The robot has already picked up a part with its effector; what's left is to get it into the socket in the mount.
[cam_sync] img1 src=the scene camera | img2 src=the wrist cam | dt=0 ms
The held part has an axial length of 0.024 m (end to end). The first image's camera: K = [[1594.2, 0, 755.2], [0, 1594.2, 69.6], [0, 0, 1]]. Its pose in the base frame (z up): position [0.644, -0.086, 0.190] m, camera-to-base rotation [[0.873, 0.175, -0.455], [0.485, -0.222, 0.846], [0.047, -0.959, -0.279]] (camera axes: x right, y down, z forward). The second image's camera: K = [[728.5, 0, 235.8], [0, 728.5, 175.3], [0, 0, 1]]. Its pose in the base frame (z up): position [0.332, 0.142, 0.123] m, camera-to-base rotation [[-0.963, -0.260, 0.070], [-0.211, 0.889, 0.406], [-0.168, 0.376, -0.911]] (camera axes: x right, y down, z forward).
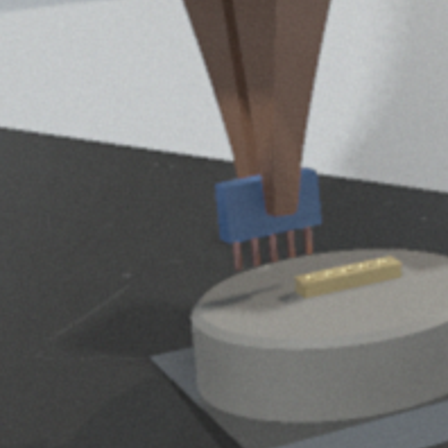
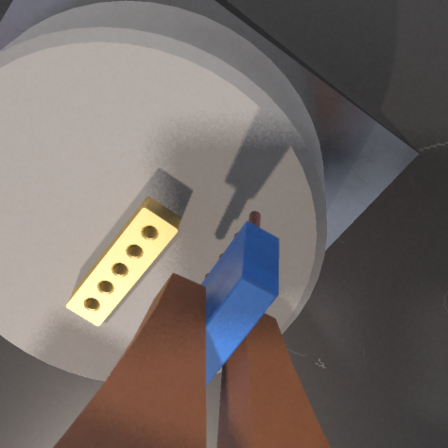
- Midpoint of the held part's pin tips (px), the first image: [274, 261]
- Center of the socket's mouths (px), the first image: [348, 269]
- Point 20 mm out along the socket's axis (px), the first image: [343, 199]
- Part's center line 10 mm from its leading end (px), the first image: [271, 226]
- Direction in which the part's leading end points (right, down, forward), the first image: [0.03, 0.98, 0.17]
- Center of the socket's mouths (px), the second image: [120, 269]
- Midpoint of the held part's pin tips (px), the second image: [224, 257]
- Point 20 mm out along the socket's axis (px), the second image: [92, 339]
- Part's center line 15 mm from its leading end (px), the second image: [217, 310]
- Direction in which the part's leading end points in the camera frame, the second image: [0.06, -0.46, 0.89]
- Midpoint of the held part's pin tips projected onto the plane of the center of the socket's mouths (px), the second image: [226, 250]
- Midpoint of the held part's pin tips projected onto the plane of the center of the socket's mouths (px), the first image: [275, 270]

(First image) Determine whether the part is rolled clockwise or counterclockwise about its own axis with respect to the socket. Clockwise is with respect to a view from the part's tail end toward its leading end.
Counterclockwise

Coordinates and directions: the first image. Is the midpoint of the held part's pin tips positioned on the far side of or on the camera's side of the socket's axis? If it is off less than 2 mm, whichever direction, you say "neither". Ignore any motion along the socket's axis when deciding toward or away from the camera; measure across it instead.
Far side

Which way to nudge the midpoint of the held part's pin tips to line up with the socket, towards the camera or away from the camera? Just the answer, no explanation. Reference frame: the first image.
Towards

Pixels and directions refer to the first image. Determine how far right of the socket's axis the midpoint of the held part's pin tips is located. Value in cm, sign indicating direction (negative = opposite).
-1.9

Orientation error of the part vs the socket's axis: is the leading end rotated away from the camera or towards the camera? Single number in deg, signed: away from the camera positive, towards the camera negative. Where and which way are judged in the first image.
-1.3

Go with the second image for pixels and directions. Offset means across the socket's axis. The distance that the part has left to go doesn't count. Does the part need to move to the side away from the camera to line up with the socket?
Yes

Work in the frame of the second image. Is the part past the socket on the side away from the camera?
No

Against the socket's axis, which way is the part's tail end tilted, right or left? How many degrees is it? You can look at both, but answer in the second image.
1.3° right
